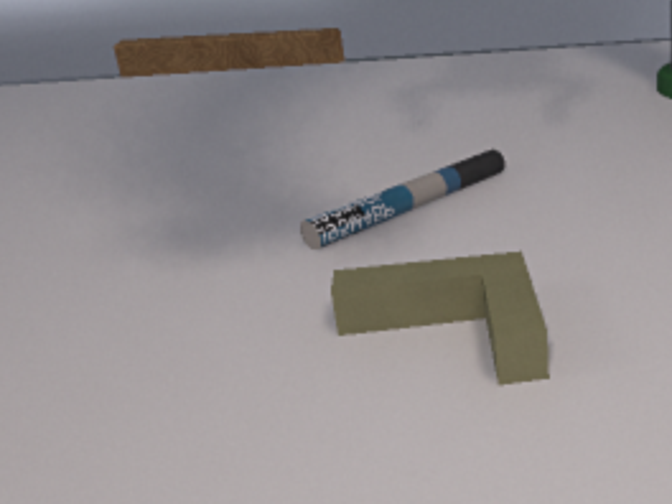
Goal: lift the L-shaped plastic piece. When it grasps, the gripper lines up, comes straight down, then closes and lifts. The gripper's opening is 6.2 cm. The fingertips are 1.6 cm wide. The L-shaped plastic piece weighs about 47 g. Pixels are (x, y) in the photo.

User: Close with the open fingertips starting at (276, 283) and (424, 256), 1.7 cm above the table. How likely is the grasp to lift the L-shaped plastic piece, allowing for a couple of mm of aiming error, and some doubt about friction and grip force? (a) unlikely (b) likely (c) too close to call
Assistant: a
